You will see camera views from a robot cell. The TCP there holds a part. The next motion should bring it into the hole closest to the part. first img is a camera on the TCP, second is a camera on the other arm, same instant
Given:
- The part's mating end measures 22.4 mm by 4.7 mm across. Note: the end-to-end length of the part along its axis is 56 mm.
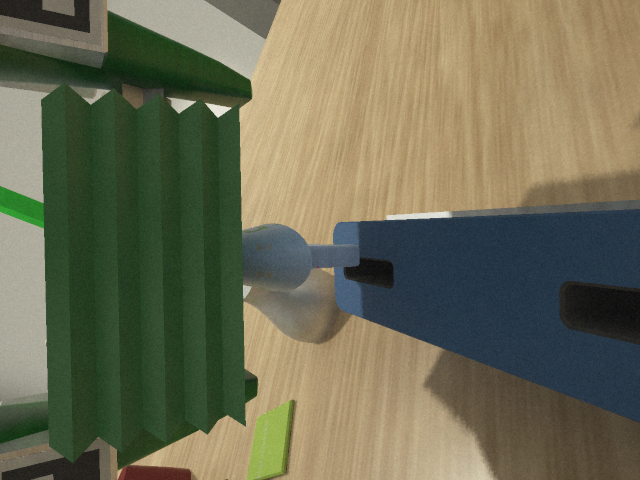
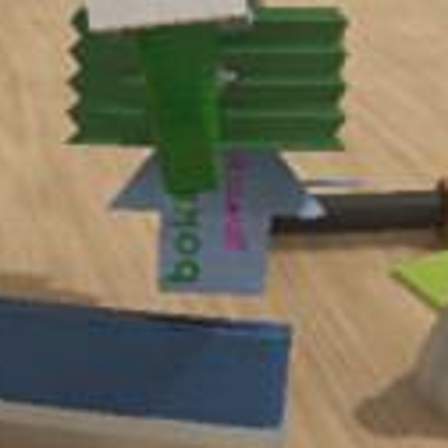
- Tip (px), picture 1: (336, 254)
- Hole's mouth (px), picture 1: (365, 270)
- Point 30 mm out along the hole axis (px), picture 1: (242, 281)
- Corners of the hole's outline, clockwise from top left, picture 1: (343, 256), (392, 262), (392, 287), (344, 277)
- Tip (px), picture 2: (211, 292)
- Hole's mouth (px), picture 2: (204, 323)
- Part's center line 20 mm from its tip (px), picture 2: (215, 195)
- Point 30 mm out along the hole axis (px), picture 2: (215, 181)
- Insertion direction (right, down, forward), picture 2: [-0.07, 1.00, -0.04]
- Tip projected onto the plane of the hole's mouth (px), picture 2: (208, 326)
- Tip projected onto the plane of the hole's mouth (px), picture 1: (362, 252)
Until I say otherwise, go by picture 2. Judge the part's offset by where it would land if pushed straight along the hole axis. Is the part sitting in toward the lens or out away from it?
in
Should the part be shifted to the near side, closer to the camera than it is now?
No
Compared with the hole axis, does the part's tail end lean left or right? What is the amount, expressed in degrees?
2 degrees left
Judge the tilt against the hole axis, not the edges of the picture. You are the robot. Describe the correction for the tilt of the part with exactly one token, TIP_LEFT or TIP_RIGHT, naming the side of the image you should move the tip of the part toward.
TIP_LEFT
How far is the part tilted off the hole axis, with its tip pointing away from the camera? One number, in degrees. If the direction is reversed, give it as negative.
1
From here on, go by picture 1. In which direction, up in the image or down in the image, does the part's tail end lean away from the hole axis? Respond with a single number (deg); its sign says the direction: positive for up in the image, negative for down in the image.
1
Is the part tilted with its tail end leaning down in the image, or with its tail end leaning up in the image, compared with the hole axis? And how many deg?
1 degree up
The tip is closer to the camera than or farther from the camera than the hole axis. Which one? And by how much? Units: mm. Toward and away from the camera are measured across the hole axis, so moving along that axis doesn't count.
1 mm farther
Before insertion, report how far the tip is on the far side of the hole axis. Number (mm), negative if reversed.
1
